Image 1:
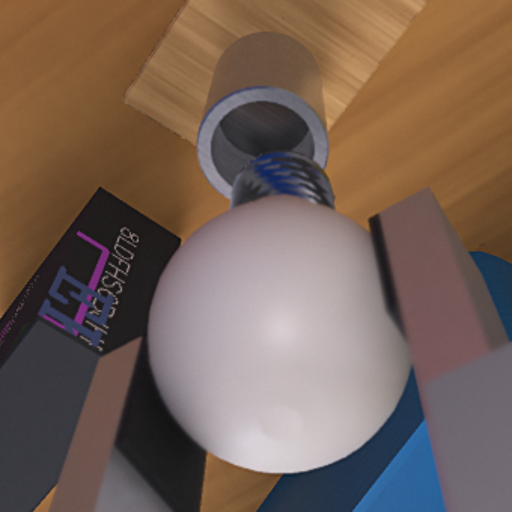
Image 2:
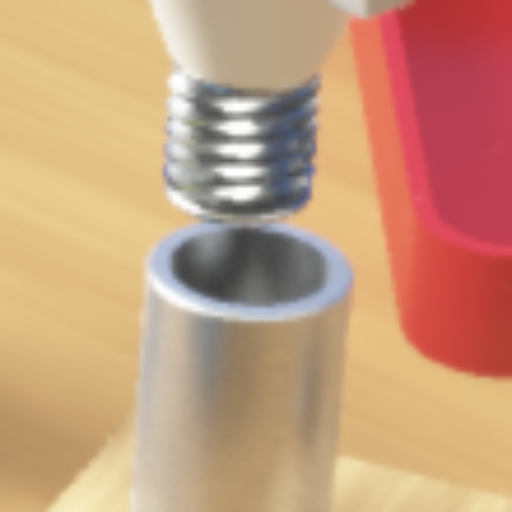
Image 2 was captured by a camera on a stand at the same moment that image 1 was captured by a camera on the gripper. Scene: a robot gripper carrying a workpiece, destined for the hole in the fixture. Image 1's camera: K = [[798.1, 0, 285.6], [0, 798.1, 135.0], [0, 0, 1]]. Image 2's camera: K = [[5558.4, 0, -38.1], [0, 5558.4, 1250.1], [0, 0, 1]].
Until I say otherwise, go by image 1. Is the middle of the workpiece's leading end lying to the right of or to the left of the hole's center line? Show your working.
Leading end at x=282, y=194, hole at x=262, y=149
Gap along the axis ≈ 11.2 mm
Pushed straight in, it lands at x=282, y=166
Its miss has a component of 20.9 px to the right
Scale that way ≈ 5.67 px/mm
Offset = 20.9 / 5.67 = 3.7 mm
Answer: Right
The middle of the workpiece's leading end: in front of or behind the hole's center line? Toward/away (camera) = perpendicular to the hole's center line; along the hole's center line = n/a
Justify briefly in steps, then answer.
Image 1: leading end at x=282, y=194, hole at x=262, y=149
Image 2: leading end at x=236, y=193, hole at x=250, y=266
Let g be the gap along the axis, d the offset away from image 1's camera, and s the offset to the right in image 1
s ≈ 3.7 mm
In image 1 it looks 7.2 mm out along the axis: 0.4 g + 0.91 d - 0.03 s = 7.2
In image 2 it looks 7.9 mm out along the axis: 0.88 g - 0.11 d - 0.46 s = 7.9
Solving: g = 11.3 mm, d = 3.1 mm
Answer: Behind
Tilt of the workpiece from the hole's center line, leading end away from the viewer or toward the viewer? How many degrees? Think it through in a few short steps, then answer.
If it were straight, the workpiece would be seen about 27° from end-on
It's seen about 27° from end-on
Its rear end leans 27 - 27 = 0°
Answer: 0°
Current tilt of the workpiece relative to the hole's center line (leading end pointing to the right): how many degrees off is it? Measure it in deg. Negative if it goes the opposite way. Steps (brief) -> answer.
Leading end at x=282, y=194
50 mm back along its center line: x=280, y=406
If it were straight, that would be at x=280, y=408
The difference has a component of 0.1 px to the left
At about 9.42 px/mm, that's 0.1 / 9.42 = 0.0 mm
Its rear end leans asin(0.0 / 50) = 0° that way
Answer: 0
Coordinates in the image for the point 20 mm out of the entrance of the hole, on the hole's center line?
x=259, y=202
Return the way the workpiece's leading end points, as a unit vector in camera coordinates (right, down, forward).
[0.00, -0.38, 0.92]
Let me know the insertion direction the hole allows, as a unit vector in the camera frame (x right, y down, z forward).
[0.00, -0.39, 0.92]
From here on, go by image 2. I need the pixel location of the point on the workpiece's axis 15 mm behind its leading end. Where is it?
x=246, y=70
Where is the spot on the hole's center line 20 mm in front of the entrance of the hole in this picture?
x=262, y=105
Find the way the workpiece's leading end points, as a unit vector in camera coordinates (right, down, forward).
[-0.04, 0.78, 0.62]
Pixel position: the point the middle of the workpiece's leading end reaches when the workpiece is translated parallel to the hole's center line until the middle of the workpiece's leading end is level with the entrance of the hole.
x=230, y=283
